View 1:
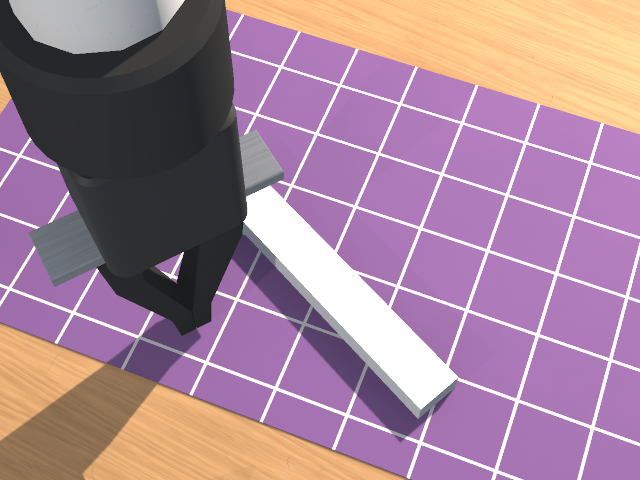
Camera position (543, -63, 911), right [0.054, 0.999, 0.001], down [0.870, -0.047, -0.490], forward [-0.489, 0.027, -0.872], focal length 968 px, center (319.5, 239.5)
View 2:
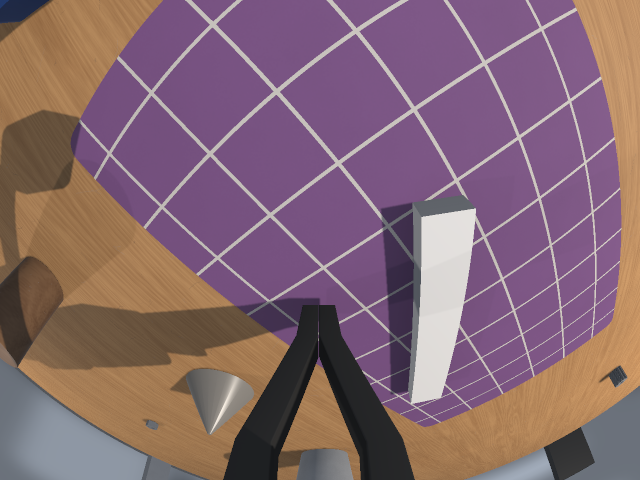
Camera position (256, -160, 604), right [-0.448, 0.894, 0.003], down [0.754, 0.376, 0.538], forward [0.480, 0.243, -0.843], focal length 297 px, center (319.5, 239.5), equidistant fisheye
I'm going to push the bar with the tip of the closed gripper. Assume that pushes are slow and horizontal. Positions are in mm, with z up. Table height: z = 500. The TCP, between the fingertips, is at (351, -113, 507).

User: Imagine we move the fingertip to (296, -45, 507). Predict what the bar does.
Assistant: It slides, and turns clockwise by about 35° (seen from above).

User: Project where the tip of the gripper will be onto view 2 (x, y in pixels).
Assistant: (491, 281)

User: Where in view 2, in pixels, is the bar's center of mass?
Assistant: (434, 331)

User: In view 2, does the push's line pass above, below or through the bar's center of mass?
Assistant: Above it

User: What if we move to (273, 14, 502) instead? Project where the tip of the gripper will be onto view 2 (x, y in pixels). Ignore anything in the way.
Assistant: (563, 278)
